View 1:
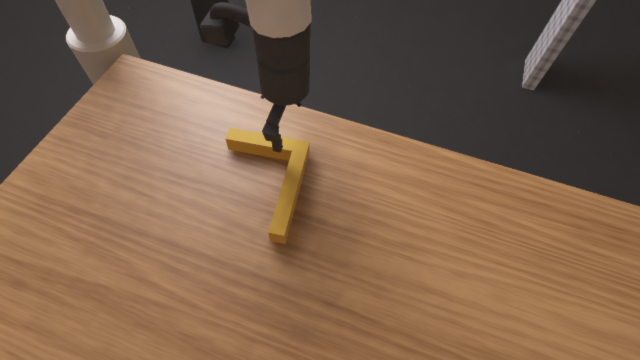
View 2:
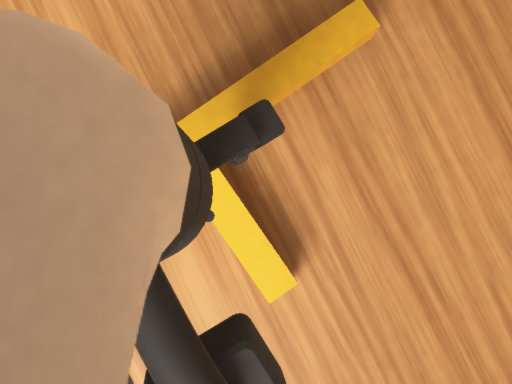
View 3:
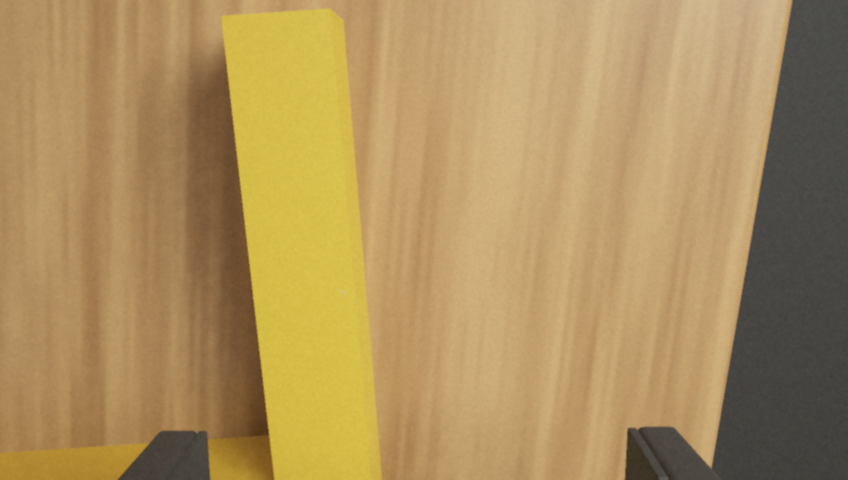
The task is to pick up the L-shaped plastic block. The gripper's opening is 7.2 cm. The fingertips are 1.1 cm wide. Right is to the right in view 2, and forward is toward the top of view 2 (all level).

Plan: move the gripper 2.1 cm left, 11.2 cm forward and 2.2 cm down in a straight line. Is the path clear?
Yes
